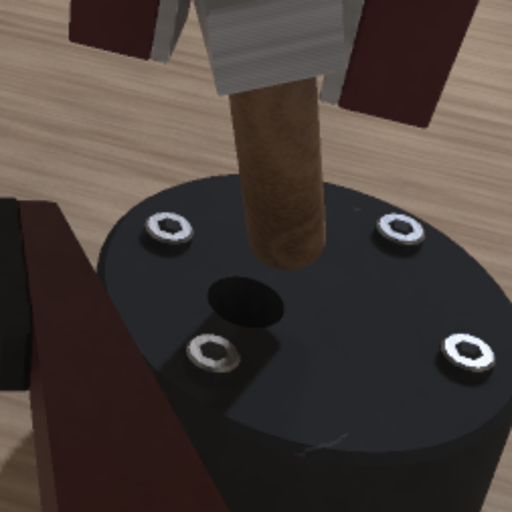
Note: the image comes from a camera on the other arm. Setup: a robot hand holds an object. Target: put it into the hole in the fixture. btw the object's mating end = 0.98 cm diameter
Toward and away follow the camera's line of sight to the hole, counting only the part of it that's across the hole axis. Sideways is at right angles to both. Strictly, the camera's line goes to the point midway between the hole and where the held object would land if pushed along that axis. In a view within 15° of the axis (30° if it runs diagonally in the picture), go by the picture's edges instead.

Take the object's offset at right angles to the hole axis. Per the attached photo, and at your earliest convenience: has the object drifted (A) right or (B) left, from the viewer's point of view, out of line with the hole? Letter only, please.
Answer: A
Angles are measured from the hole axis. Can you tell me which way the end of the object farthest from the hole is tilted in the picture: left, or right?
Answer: Left
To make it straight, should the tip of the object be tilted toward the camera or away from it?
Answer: The tip should be tilted 26° toward the camera.
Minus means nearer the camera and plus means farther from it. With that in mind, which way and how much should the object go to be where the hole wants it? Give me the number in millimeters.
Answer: -2.1 mm
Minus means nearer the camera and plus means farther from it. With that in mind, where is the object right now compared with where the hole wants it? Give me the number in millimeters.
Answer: +2.1 mm
